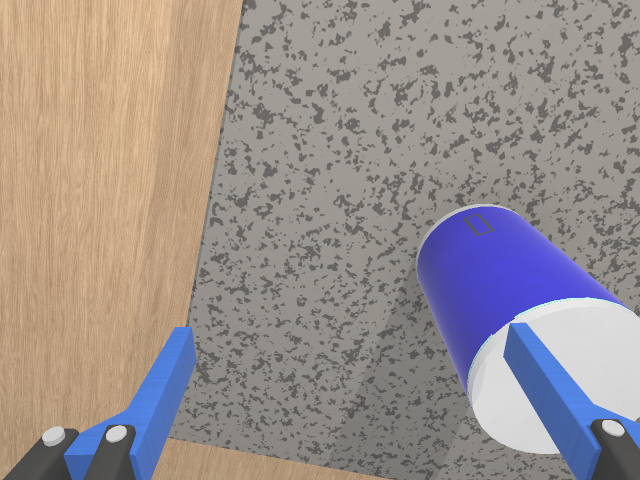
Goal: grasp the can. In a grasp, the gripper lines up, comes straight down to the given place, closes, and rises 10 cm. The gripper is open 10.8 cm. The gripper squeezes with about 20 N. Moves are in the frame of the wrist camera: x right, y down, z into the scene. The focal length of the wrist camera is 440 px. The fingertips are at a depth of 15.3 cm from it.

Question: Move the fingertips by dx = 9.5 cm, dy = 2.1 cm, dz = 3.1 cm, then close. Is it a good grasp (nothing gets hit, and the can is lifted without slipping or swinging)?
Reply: Yes.
